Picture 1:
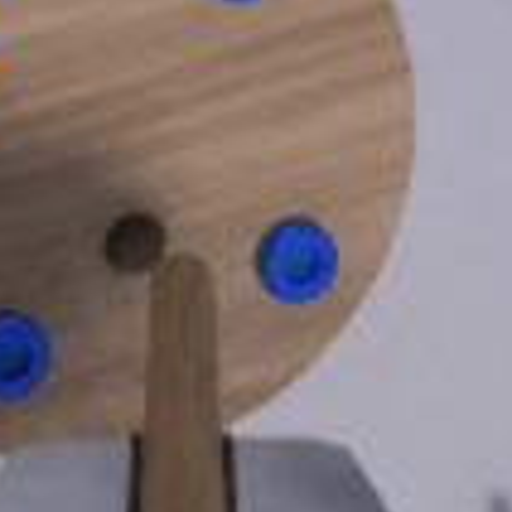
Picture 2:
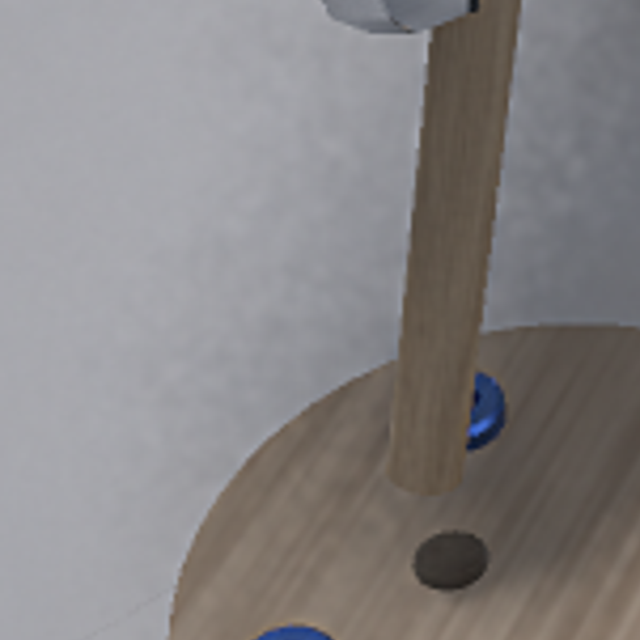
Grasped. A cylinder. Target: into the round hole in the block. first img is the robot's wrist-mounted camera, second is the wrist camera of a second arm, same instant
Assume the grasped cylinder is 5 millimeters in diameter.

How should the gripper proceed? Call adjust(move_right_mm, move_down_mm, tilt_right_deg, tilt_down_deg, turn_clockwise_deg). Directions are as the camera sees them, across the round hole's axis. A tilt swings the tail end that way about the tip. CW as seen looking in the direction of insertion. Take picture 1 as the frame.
adjust(-0.6, 0.0, 19, 2, 0)
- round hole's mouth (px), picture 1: [134, 244]
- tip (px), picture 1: [182, 284]
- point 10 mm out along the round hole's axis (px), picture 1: [175, 285]
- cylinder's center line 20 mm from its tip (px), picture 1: [182, 378]
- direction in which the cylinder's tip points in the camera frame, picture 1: [0.00, -0.10, 0.99]
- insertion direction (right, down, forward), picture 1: [-0.33, -0.12, 0.94]
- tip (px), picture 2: [424, 473]
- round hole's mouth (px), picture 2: [450, 560]
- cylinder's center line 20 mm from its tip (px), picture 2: [454, 207]
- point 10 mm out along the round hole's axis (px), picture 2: [430, 467]
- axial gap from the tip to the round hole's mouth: 10.0 mm
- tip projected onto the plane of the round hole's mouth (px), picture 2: [445, 566]
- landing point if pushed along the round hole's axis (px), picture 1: [141, 243]
